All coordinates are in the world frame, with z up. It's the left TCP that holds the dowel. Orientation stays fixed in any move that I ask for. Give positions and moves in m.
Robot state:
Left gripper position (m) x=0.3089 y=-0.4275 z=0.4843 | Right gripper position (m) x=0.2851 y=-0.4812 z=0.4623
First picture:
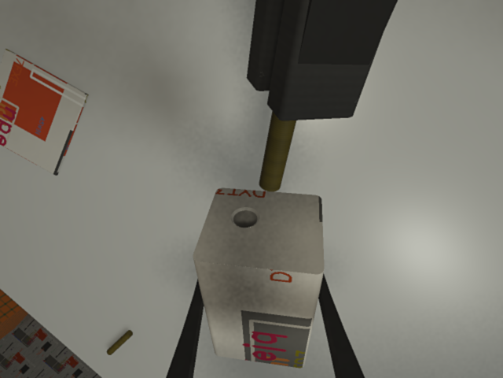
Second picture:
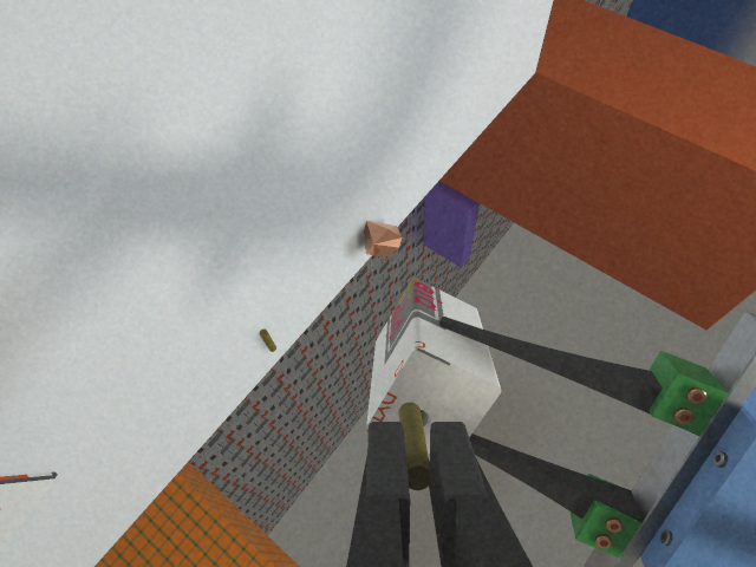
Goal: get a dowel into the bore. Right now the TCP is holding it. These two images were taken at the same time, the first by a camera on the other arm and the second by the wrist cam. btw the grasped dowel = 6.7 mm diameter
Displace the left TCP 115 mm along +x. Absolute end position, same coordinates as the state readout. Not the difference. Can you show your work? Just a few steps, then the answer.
Now at x=0.3089 y=-0.4275 z=0.4843
Move by x=0.1150 y=0.0000 z=0.0000
x: 0.3089 + 0.1150 = 0.4239
y: -0.4275 + 0.0000 = -0.4275
z: 0.4843 + 0.0000 = 0.4843
Answer: x=0.4239 y=-0.4275 z=0.4843
